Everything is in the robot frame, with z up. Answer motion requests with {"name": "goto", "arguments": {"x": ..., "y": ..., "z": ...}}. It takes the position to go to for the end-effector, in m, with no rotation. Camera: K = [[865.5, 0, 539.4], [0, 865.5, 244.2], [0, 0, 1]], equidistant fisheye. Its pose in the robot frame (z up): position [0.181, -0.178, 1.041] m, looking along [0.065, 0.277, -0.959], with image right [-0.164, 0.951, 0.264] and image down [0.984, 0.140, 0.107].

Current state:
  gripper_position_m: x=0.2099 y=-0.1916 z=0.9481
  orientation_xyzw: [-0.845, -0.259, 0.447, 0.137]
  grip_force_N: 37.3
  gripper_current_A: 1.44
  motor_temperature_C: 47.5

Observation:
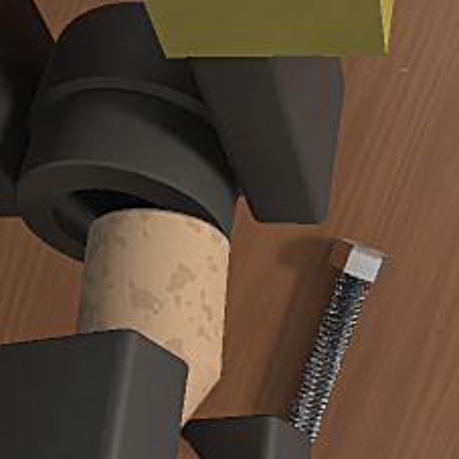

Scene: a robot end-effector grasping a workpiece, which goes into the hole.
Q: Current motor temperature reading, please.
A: 47.5 C

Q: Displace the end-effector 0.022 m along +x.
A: {"name": "goto", "arguments": {"x": 0.2319, "y": -0.1916, "z": 0.9481}}
